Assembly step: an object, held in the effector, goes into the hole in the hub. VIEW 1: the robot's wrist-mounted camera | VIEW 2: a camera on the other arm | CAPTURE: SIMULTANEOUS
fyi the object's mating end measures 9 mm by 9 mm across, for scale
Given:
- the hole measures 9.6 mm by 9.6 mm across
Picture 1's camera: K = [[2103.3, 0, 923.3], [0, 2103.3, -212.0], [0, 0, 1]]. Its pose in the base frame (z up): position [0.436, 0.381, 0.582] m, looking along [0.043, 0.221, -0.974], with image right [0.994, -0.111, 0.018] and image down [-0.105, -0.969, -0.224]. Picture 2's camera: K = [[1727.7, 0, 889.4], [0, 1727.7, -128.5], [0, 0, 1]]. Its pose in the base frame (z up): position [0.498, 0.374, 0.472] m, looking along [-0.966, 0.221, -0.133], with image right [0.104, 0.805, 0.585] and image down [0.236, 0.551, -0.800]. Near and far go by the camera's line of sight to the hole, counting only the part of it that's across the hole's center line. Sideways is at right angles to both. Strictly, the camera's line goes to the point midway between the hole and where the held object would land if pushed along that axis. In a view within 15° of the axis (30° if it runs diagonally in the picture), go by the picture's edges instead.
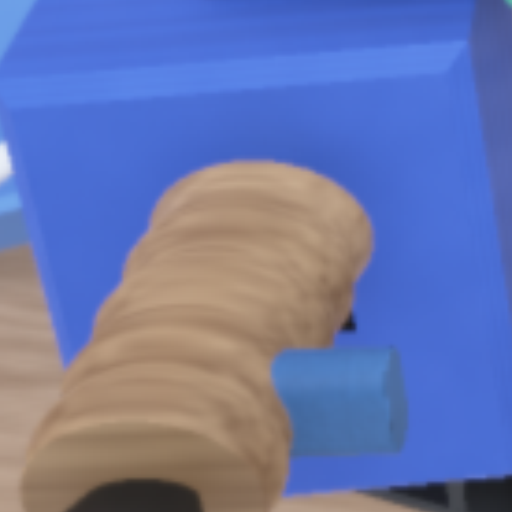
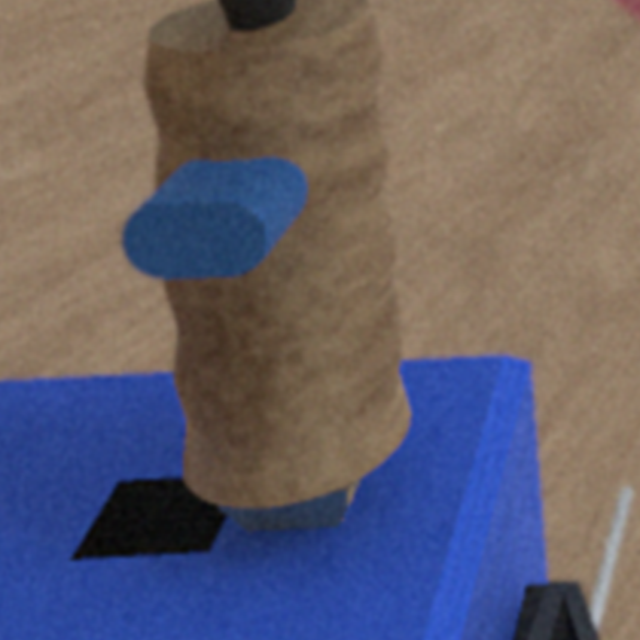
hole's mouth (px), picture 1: x=294, y=292
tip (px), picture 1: x=278, y=199
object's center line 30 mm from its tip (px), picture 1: x=171, y=436
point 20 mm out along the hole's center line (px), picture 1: x=249, y=446
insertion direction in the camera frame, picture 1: [-0.09, -0.40, 0.91]
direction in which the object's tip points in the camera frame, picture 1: [-0.01, -0.41, 0.91]
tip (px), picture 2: x=305, y=505
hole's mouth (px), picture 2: x=162, y=515
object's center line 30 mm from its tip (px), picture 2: x=270, y=107
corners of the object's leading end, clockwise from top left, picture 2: x=274, y=484, x=360, y=480, x=338, y=526, x=247, y=531
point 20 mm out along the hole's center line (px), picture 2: x=127, y=262
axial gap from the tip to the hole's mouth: 0.4 mm
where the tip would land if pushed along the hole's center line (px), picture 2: x=306, y=510
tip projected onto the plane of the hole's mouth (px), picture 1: x=279, y=197
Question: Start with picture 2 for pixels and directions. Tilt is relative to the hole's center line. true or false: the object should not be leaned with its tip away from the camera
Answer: false
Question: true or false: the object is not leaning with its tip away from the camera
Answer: true
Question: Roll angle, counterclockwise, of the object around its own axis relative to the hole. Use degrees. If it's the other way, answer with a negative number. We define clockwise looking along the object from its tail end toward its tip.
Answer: -0.9
